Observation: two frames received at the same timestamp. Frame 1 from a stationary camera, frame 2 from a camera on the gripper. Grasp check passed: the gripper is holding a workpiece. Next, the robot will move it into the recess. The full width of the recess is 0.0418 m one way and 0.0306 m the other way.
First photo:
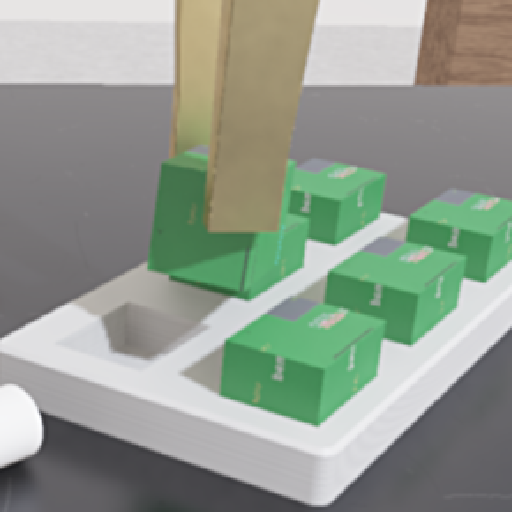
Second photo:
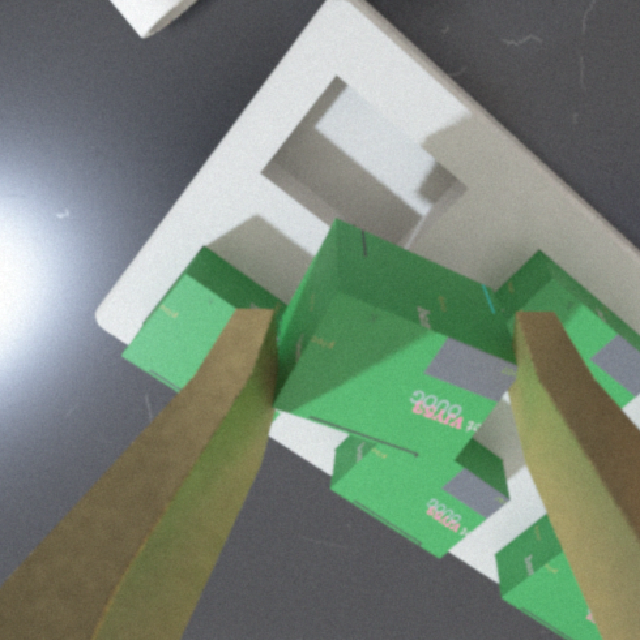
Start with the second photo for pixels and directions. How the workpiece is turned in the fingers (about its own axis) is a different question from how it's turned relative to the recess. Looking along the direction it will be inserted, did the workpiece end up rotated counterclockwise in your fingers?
No
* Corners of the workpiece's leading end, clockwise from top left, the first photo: (146, 270), (187, 243), (278, 262), (244, 291)

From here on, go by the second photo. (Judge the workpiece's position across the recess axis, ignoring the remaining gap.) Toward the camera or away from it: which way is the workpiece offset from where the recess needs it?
Away

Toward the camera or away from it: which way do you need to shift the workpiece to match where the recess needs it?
Toward
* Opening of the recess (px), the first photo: (134, 334)
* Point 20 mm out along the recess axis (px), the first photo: (138, 272)

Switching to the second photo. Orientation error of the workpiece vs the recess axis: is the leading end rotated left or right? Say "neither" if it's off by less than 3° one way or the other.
Left

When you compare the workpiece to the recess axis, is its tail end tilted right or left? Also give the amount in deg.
6° right
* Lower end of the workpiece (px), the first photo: (214, 266)

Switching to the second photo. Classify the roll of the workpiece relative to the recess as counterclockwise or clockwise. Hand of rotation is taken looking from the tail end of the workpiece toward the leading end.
Counterclockwise

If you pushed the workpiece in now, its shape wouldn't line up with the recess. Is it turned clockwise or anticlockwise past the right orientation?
It's turned anticlockwise past it.
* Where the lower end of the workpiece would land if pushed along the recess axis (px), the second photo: (387, 270)
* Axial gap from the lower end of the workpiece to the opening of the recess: 19.9 mm

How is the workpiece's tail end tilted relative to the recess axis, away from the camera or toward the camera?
Away
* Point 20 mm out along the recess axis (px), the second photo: (360, 207)
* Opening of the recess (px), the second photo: (364, 180)
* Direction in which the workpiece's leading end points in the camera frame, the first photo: [-0.12, 0.93, 0.36]

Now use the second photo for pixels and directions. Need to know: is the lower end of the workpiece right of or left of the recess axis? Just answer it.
Right

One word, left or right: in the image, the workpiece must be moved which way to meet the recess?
left
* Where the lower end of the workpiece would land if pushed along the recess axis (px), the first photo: (209, 327)
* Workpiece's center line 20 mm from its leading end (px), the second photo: (393, 353)
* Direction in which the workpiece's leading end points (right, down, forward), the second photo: [-0.09, -0.53, 0.84]
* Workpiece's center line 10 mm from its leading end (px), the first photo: (219, 234)
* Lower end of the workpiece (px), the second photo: (386, 304)
